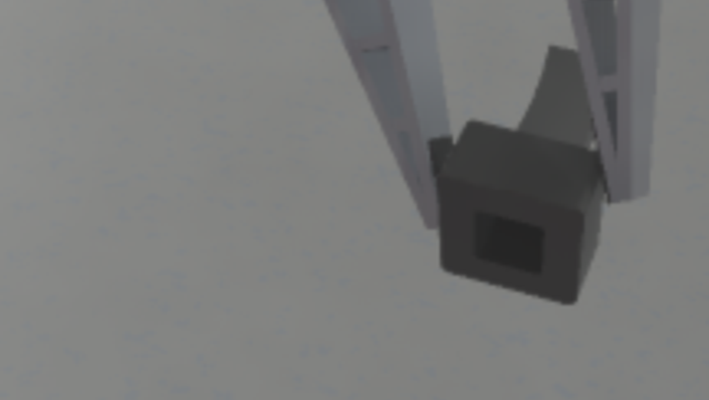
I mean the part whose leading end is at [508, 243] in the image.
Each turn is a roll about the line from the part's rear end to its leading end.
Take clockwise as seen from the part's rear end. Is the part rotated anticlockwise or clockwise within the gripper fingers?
anticlockwise
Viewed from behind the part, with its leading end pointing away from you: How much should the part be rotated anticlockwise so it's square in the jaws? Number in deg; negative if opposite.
-30
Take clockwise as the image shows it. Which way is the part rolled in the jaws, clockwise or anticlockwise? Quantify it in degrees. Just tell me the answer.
30° clockwise
